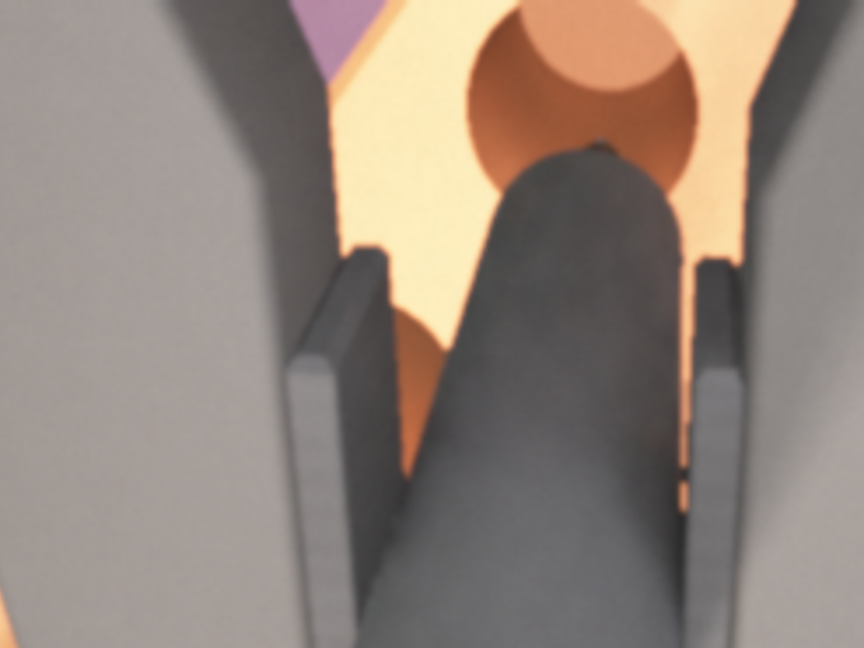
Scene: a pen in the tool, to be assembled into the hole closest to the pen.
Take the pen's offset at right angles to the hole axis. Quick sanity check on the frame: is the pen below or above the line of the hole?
Below
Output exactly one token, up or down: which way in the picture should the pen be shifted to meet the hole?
up
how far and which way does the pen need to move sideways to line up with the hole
1.5 mm left
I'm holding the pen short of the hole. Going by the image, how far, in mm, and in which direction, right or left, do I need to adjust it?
1.5 mm, left
